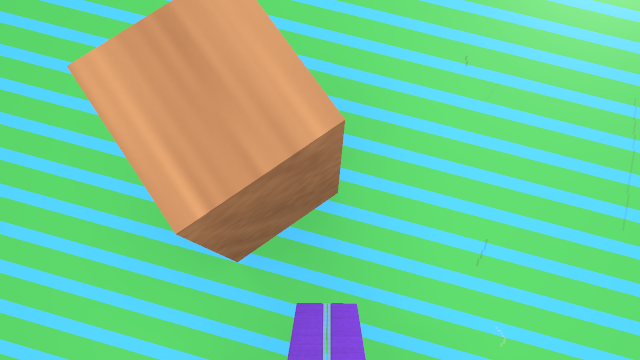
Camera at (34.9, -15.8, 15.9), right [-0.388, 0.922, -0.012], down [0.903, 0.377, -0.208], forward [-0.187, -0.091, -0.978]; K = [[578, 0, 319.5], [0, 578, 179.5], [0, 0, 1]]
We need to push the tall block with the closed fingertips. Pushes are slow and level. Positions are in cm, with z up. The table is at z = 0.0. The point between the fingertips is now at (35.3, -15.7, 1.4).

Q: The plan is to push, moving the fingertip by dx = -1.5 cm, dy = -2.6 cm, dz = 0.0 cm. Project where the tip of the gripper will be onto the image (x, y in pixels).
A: (254, 220)

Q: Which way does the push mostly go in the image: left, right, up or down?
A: up

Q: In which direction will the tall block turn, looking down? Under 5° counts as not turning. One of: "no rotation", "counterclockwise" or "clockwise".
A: clockwise
